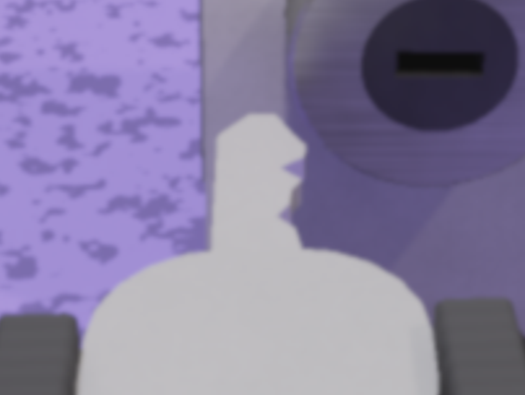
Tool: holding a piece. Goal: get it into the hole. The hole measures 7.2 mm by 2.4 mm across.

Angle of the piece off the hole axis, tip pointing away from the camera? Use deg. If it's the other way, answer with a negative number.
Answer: -1

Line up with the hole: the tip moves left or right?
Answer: right

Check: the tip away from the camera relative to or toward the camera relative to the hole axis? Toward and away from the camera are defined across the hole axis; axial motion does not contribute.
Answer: away

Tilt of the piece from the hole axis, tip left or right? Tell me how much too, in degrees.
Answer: right, 1°

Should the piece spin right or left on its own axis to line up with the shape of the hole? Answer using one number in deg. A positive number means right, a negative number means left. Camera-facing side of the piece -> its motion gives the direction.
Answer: 2

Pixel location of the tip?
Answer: [262, 125]

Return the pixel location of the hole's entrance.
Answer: [440, 64]

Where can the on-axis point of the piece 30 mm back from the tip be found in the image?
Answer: [259, 380]

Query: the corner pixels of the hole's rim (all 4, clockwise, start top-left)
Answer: [396, 50], [485, 51], [482, 76], [395, 76]

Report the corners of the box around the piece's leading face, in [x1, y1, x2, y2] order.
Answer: [249, 114, 275, 136]

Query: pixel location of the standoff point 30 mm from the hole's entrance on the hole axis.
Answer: [494, 292]

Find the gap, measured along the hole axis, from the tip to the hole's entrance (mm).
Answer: 1.7 mm

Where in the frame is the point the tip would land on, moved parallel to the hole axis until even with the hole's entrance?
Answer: [262, 114]

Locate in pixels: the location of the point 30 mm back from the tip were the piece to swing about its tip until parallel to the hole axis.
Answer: [269, 370]
